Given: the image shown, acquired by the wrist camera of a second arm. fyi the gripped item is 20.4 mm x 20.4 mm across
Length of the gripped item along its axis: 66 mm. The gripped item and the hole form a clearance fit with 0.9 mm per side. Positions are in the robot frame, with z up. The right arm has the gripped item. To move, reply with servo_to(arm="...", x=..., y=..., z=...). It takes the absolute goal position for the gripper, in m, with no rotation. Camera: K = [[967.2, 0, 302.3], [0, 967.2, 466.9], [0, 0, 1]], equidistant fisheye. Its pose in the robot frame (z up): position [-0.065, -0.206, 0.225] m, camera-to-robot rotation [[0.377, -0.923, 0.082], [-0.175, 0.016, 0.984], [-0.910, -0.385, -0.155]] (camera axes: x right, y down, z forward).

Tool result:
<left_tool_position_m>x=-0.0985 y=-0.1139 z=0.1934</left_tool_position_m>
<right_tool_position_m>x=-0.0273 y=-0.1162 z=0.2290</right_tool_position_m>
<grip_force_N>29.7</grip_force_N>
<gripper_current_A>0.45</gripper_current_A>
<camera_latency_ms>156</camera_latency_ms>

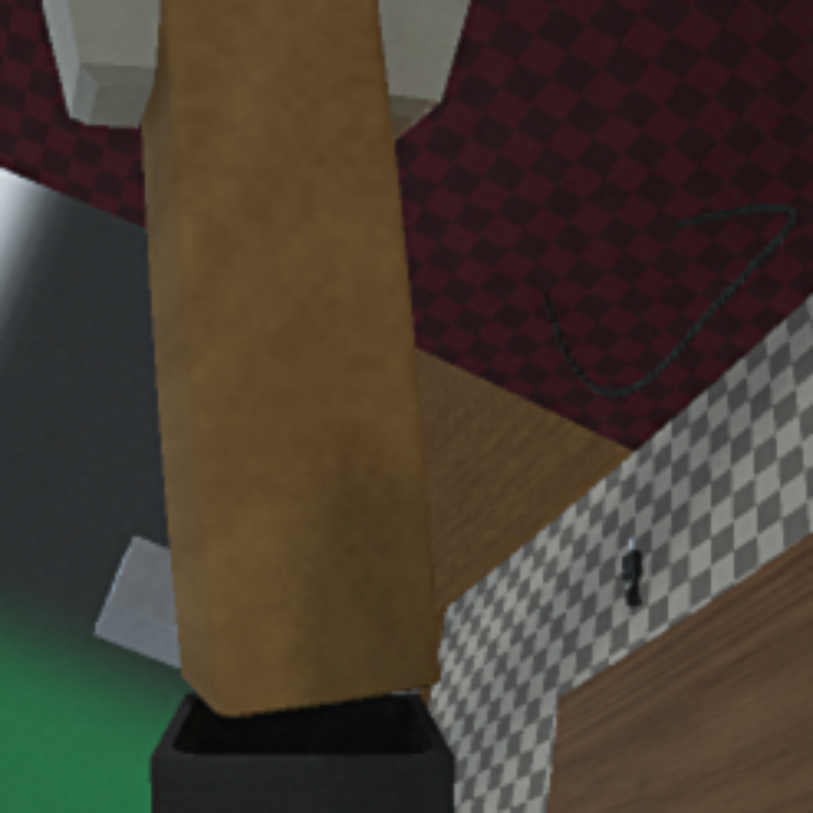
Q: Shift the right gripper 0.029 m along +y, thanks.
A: servo_to(arm="right", x=-0.0273, y=-0.0872, z=0.2290)
